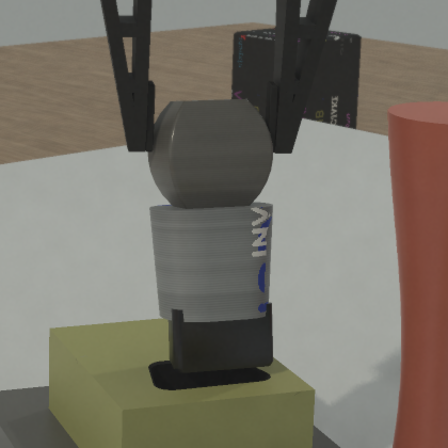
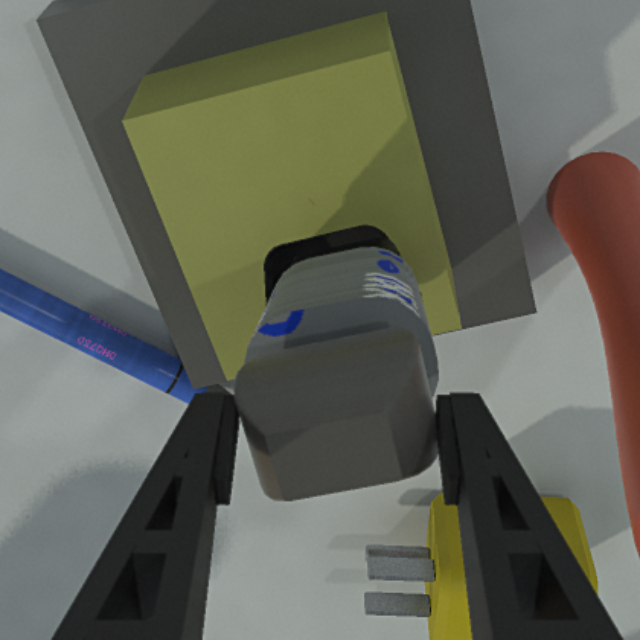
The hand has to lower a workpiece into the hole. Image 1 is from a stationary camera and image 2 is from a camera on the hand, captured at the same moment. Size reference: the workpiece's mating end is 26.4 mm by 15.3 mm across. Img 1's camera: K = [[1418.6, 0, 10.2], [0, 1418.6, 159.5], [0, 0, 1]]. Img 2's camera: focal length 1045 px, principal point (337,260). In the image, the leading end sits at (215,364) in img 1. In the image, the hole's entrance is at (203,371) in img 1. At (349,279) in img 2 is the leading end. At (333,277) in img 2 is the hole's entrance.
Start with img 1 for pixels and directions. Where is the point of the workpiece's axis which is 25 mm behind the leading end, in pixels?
(212,266)

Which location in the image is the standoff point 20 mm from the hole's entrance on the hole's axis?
(205,296)

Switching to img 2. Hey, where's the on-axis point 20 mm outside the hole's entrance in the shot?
(332,334)

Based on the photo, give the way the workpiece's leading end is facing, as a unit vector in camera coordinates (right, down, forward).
[0.04, -0.34, 0.94]

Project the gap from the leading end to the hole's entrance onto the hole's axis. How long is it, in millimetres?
1.7 mm

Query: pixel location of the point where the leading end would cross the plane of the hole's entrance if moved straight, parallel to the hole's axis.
(349,275)

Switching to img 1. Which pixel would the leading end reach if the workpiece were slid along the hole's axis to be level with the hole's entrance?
(214,370)

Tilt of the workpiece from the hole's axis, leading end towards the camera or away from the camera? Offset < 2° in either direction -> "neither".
Towards

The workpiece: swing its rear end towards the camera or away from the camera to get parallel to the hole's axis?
Towards

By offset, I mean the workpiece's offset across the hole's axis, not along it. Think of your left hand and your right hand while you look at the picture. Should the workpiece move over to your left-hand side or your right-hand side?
It should move over to the left-hand side.

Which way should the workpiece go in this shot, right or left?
It should go left.

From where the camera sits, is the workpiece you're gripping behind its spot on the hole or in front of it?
Behind

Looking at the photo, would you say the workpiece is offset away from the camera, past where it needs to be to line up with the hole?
Yes

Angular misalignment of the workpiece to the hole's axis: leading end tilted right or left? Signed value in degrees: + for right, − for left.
3

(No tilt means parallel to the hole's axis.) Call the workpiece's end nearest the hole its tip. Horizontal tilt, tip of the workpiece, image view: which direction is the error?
Right
